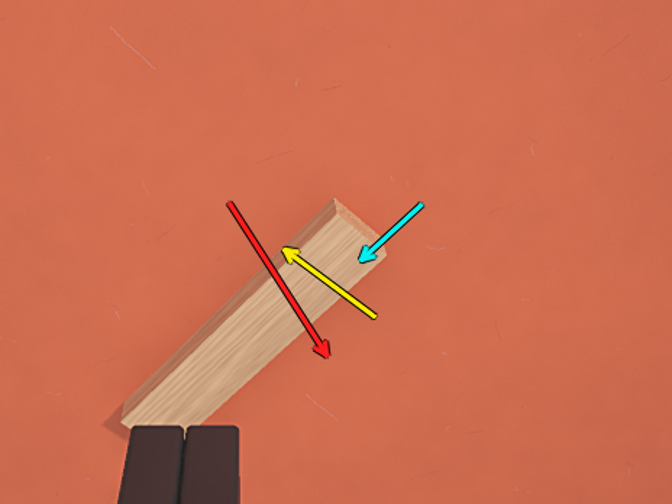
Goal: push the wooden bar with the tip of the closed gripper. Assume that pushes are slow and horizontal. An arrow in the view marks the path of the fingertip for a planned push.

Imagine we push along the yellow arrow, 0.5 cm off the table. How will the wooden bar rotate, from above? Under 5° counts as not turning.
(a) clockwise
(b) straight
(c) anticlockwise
c
